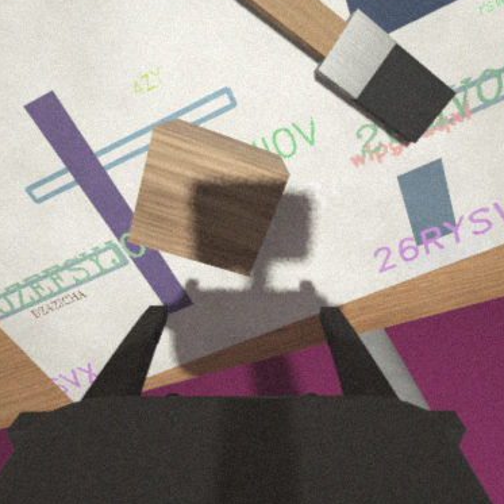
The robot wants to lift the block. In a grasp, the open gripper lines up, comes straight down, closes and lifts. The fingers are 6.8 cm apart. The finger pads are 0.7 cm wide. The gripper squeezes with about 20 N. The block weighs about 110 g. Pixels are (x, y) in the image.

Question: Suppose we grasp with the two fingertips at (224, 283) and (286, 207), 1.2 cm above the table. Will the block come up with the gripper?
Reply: No
